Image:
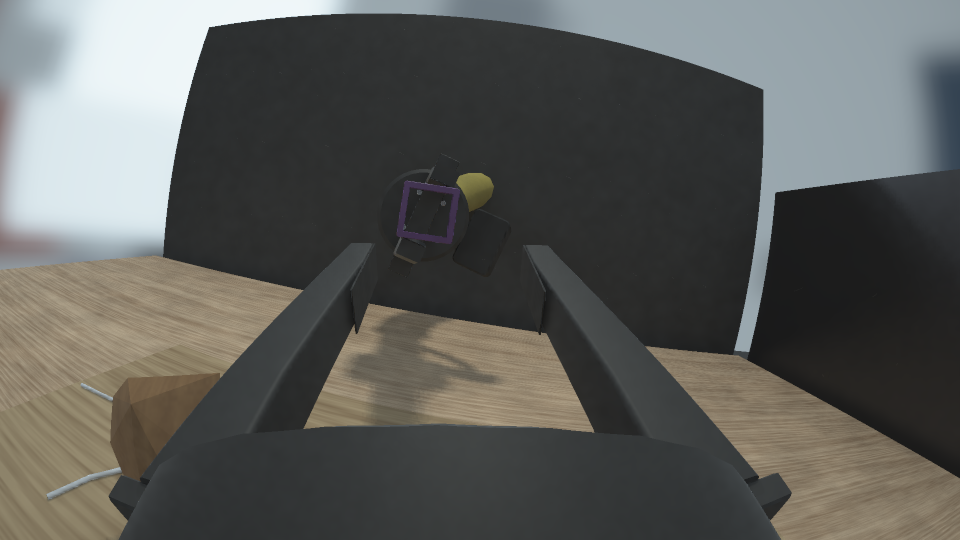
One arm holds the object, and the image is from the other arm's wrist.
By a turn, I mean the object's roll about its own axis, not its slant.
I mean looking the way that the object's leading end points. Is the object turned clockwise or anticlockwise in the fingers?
Clockwise
